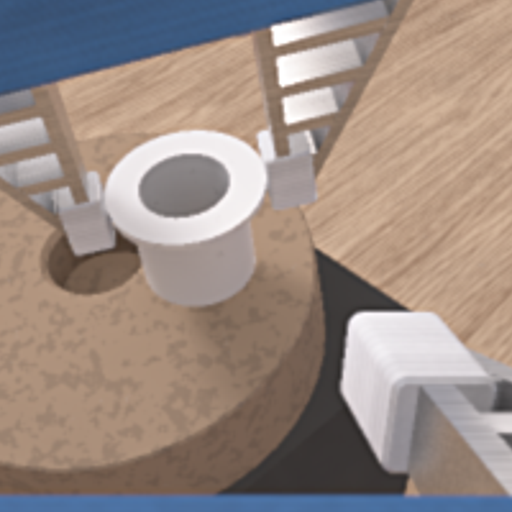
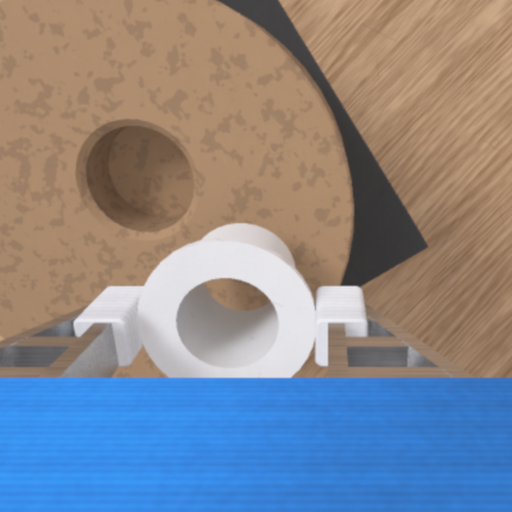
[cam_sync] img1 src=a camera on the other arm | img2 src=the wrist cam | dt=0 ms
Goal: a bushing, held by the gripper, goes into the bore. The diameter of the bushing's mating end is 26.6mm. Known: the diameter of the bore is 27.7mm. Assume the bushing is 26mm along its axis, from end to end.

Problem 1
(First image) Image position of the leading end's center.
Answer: (199, 263)

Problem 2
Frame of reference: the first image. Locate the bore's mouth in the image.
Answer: (95, 250)

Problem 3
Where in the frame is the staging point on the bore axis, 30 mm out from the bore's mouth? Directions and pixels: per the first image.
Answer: (65, 170)

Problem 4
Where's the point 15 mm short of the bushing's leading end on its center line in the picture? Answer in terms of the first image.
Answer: (190, 220)

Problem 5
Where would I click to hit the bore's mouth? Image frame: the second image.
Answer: (138, 182)

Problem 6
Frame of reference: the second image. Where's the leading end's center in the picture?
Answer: (243, 273)

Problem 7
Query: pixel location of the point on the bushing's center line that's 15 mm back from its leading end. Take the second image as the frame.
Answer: (235, 300)

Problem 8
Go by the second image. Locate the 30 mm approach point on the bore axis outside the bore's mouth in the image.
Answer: (84, 215)

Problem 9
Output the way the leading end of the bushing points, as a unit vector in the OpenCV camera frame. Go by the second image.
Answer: [-0.04, -0.36, 0.93]

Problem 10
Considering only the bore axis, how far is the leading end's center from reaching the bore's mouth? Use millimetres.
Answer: 10 mm

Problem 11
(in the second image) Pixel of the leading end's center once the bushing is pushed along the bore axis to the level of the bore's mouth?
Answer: (248, 259)

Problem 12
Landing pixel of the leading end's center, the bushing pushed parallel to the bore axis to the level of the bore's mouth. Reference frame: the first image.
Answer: (206, 288)

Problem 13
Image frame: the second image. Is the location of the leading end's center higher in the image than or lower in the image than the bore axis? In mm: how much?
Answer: 21 mm lower

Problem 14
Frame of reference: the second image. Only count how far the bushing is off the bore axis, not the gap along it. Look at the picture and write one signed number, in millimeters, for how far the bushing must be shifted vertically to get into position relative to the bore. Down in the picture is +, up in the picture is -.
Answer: -21 mm

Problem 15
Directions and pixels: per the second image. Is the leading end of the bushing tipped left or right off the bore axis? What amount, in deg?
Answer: 2° left

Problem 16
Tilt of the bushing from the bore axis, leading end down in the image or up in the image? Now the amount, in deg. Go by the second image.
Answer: 0°

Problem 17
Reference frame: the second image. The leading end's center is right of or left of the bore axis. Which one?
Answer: right

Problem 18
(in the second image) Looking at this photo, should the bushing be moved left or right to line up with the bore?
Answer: It should be moved left.

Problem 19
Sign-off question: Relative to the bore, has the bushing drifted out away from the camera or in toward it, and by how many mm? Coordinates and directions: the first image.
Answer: In toward the camera, 24 mm

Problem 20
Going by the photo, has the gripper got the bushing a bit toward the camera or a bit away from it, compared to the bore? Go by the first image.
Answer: A bit toward the camera, 24 mm.
